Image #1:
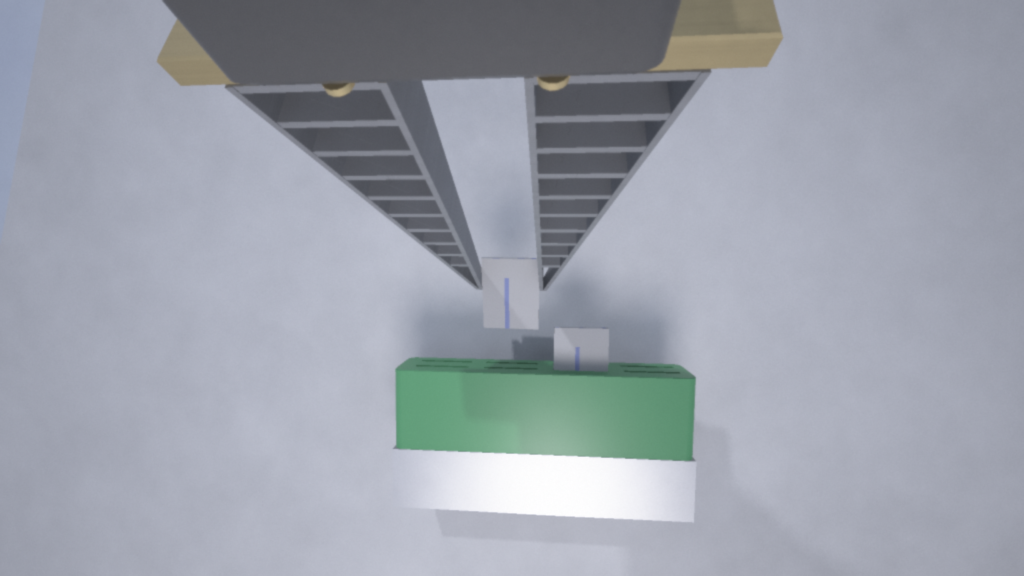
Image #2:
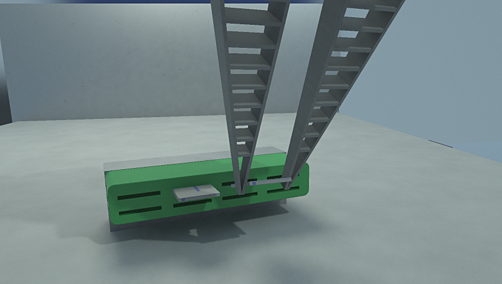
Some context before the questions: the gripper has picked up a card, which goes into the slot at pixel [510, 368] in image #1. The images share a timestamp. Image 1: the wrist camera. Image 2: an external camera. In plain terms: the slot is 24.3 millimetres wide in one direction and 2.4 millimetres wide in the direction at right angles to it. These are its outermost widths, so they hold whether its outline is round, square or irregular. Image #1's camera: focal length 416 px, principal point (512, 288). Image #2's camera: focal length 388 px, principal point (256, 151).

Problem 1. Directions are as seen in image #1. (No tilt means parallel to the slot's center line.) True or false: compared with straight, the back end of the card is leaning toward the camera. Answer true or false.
true
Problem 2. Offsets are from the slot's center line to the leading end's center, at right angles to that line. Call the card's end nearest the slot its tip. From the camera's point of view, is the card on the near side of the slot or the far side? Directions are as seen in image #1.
The near side.
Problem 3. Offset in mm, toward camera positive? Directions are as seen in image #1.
3.9 mm
